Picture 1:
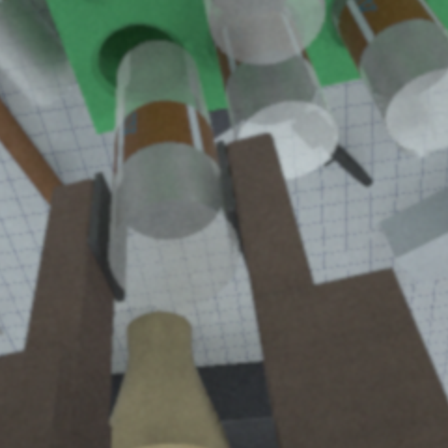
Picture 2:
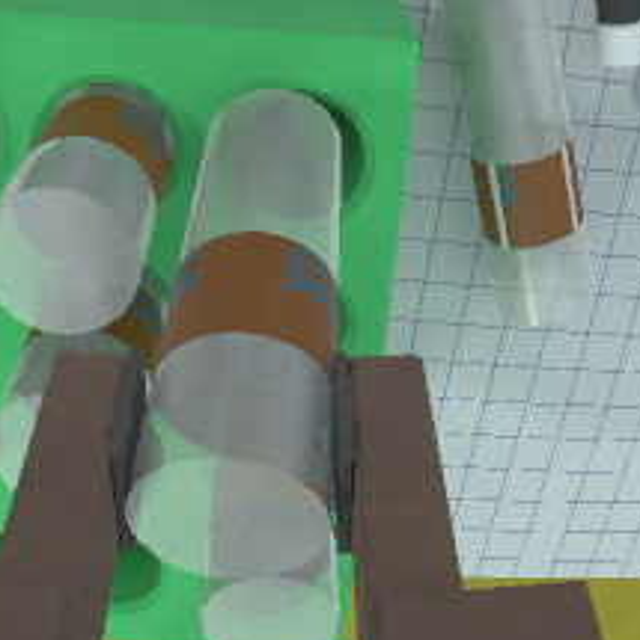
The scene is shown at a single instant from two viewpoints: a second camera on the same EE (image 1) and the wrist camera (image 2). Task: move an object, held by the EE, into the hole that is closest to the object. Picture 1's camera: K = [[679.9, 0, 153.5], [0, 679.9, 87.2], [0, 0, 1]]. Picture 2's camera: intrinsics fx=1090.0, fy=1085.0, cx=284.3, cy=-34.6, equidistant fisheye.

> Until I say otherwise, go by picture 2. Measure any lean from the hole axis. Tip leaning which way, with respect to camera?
Toward the camera.
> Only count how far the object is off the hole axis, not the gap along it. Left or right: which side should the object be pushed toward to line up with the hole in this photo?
right
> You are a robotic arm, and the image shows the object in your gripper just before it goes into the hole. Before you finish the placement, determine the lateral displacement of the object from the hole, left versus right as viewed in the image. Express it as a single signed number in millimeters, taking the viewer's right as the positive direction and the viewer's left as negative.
-4.2 mm
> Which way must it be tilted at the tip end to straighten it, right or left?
left
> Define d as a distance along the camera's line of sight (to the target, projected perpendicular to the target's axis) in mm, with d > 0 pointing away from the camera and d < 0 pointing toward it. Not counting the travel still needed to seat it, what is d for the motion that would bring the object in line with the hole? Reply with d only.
5.0
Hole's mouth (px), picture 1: [139, 63]
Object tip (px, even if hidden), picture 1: [158, 77]
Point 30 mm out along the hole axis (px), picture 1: [141, 127]
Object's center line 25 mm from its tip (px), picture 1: [161, 114]
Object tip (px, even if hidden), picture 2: [274, 143]
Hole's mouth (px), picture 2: [297, 163]
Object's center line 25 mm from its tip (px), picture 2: [264, 226]
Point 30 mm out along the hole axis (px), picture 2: [300, 233]
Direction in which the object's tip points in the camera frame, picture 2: [0.06, -0.39, 0.92]
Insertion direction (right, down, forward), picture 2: [0.00, -0.19, 0.98]
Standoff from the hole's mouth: 2.4 mm
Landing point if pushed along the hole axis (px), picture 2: [274, 138]
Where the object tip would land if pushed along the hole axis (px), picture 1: [157, 73]
